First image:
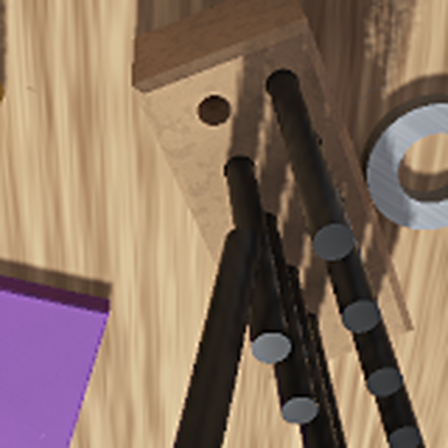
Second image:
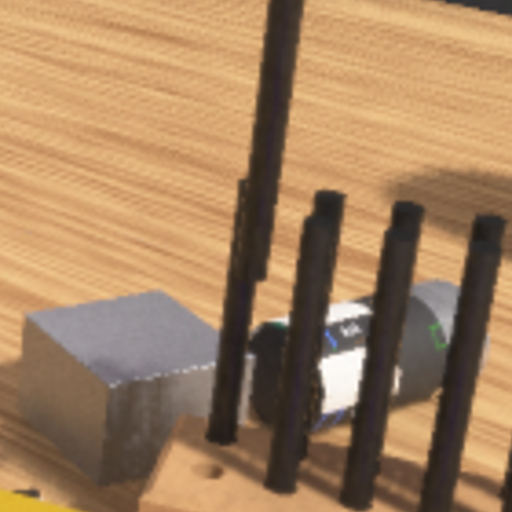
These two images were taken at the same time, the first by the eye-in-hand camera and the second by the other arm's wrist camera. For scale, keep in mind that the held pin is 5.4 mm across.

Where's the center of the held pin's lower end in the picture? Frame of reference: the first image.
(243, 243)
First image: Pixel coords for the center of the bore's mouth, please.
(214, 110)
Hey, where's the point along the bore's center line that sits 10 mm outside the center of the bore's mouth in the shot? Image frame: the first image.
(217, 134)
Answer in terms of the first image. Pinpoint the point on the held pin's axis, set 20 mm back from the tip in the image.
(221, 342)
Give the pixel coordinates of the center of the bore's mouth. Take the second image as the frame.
(207, 470)
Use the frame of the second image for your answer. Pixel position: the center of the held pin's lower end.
(251, 273)
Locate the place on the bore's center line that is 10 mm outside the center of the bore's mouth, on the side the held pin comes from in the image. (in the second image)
(213, 423)
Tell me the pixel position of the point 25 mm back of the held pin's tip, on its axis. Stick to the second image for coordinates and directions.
(266, 154)
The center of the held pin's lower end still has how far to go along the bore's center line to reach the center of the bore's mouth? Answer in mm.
40.0 mm
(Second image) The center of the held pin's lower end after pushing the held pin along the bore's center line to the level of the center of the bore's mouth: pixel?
(224, 472)
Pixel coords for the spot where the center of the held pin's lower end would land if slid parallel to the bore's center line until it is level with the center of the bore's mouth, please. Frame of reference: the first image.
(224, 123)
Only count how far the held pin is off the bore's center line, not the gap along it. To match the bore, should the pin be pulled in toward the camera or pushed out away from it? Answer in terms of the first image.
Pulled in
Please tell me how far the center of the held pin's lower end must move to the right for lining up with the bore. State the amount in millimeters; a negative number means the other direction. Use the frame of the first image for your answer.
-1.4
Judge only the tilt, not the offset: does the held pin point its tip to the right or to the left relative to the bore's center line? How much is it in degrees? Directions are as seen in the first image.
right, 13.2 degrees
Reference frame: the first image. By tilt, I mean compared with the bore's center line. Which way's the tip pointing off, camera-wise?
Toward the camera.
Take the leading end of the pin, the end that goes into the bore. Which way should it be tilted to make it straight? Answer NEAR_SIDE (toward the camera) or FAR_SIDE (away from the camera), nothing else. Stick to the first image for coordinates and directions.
FAR_SIDE
